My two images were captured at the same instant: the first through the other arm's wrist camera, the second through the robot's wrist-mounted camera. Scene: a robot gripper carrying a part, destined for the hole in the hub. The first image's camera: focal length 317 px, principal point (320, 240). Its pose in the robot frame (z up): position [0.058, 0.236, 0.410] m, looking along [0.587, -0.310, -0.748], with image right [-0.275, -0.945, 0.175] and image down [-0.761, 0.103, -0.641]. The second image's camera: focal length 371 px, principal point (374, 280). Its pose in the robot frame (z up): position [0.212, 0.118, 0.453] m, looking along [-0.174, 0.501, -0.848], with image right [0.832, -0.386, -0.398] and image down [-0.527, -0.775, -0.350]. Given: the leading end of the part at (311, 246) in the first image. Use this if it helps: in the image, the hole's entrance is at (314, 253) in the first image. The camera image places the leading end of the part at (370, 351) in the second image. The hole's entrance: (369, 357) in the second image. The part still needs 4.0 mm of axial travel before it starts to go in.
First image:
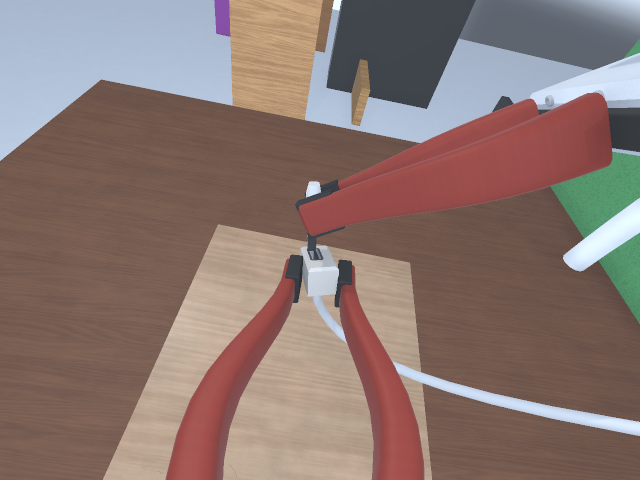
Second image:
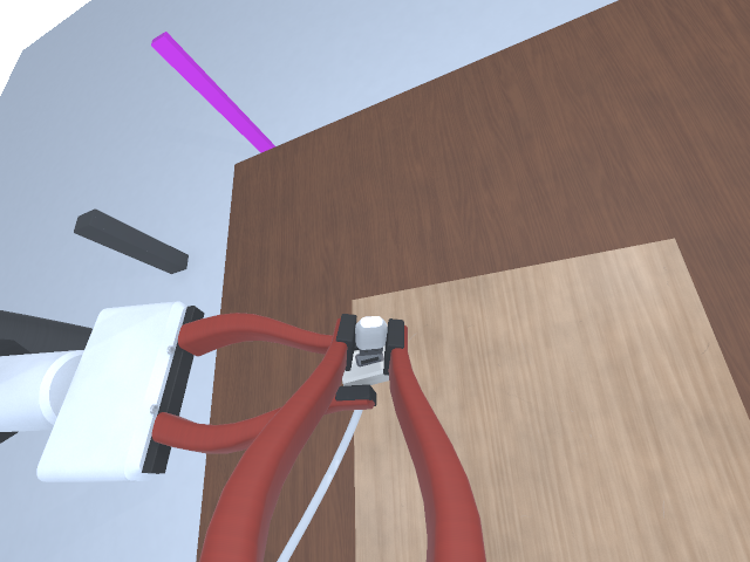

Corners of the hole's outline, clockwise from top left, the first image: (308, 249), (317, 248), (321, 258), (312, 259)
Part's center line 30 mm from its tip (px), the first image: (313, 192)
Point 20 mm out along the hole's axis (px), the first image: (316, 219)
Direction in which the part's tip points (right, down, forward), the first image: [-0.05, 0.91, 0.40]
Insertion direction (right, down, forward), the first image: [-0.04, 0.91, 0.42]
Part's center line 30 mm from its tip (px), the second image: (371, 326)
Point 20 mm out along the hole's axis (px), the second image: (369, 342)
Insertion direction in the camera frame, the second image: [0.00, 0.54, 0.84]
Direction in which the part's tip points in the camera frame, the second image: [-0.02, 0.53, 0.85]
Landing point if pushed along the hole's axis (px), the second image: (370, 354)
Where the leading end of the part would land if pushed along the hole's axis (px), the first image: (311, 253)

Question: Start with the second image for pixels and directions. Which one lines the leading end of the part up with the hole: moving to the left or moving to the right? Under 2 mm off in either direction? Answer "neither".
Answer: neither

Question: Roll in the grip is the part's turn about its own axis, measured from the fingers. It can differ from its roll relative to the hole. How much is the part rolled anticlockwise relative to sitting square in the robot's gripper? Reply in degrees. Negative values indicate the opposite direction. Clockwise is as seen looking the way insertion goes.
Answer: 12

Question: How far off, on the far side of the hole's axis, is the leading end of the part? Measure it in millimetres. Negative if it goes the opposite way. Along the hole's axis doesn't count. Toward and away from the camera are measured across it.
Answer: 2

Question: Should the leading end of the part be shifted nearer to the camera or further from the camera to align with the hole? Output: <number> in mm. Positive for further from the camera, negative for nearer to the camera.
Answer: -2

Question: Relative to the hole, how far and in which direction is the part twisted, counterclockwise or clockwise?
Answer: It's twisted 9° clockwise.

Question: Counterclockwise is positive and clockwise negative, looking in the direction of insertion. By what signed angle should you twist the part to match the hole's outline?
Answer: +9°

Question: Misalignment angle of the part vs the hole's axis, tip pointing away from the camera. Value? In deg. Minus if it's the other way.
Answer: 1

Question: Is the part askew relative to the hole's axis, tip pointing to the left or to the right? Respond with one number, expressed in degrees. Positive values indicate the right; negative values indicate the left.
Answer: -1

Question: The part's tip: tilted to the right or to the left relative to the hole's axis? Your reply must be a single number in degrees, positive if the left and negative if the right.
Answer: 1

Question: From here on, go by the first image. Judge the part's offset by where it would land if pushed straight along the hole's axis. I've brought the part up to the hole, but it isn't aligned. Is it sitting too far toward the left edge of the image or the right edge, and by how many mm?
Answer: The left edge, 2 mm

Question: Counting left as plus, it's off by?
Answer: 2 mm
